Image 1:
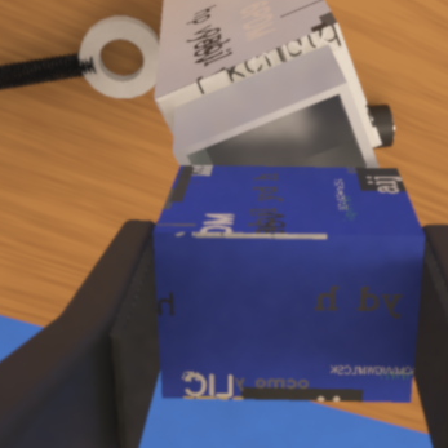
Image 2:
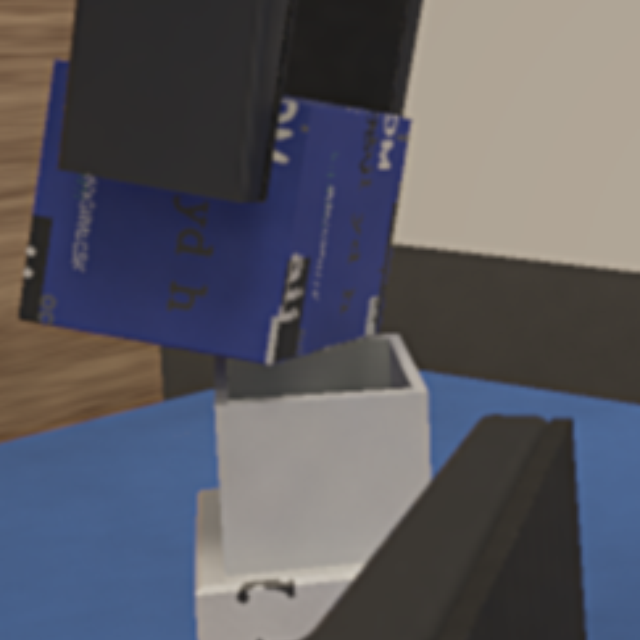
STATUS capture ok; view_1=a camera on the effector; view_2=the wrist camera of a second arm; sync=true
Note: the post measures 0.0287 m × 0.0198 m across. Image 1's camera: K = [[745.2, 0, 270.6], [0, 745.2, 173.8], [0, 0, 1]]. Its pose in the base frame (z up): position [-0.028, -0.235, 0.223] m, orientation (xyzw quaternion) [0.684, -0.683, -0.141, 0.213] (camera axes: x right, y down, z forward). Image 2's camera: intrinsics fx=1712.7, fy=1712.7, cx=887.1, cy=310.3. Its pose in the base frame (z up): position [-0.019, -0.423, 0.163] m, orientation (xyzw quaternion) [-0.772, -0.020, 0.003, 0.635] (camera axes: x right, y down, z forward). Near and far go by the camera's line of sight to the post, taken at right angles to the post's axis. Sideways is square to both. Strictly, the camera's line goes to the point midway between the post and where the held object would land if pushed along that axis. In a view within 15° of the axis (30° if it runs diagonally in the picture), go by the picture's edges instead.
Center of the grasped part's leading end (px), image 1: [287, 238]
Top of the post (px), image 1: [282, 170]
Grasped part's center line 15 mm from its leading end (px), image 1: [287, 283]
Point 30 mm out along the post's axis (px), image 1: [309, 286]
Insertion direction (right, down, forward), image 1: [-0.10, -0.48, 0.87]
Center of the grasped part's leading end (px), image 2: [214, 328]
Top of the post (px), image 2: [315, 366]
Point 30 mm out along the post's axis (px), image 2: [302, 80]
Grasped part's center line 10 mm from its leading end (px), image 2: [228, 234]
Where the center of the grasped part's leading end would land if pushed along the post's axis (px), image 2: [216, 365]
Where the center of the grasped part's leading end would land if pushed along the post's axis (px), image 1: [284, 224]
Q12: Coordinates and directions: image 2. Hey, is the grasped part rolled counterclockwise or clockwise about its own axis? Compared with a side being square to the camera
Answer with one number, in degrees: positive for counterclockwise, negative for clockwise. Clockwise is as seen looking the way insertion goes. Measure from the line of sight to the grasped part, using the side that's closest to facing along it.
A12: -21
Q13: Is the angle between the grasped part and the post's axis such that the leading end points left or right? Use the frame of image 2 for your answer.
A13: Left
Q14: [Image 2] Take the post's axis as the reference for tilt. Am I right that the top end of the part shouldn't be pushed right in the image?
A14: Yes
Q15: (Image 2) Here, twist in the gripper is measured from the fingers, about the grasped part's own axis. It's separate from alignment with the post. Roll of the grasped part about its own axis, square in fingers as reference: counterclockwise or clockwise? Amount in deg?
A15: 0°
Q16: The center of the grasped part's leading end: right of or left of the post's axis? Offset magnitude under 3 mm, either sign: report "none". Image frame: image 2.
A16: Left
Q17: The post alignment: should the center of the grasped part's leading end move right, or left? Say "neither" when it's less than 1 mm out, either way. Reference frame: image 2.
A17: Right
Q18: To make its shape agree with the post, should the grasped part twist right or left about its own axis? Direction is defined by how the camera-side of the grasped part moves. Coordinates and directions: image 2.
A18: Right
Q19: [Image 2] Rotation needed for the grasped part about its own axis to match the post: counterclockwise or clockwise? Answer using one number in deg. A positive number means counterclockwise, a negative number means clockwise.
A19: 22
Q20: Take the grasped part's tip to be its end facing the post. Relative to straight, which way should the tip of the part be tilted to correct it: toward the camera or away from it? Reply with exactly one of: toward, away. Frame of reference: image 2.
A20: away
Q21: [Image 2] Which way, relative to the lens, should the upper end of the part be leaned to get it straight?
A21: Toward the lens
